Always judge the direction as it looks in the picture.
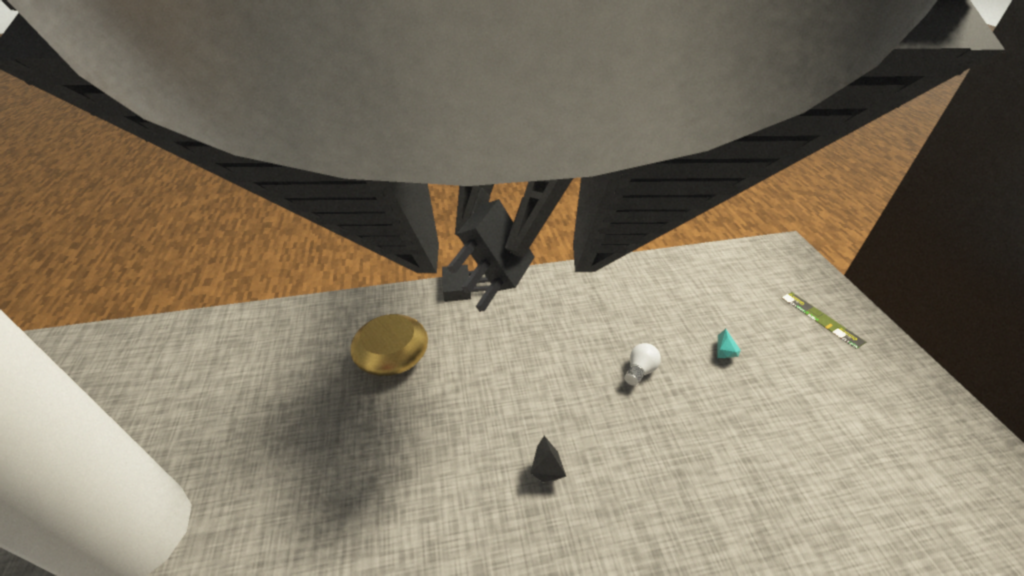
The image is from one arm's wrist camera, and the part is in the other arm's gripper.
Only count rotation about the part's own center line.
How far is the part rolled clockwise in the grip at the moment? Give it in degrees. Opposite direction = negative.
-30.4

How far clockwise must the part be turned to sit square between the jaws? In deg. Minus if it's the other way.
+30.4
